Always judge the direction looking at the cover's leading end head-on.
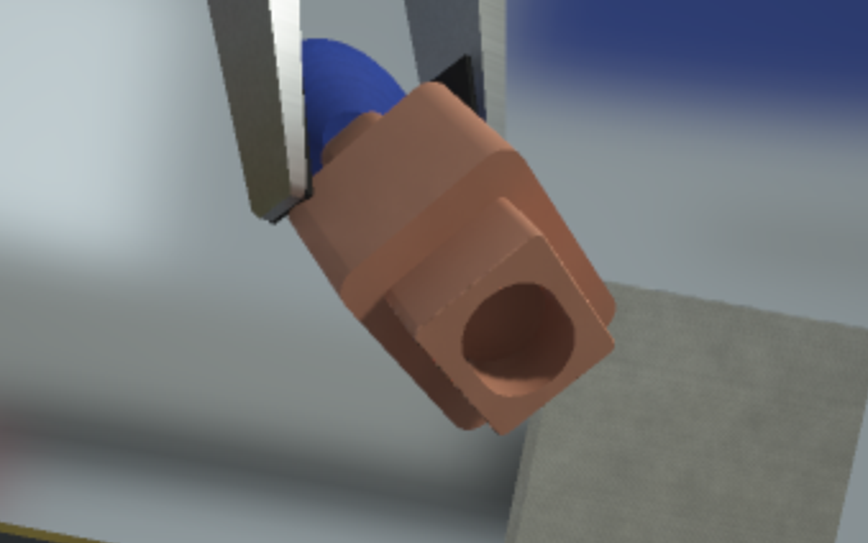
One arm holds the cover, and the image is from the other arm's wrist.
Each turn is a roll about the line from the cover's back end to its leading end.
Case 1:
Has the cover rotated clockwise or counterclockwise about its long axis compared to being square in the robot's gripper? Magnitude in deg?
29° clockwise
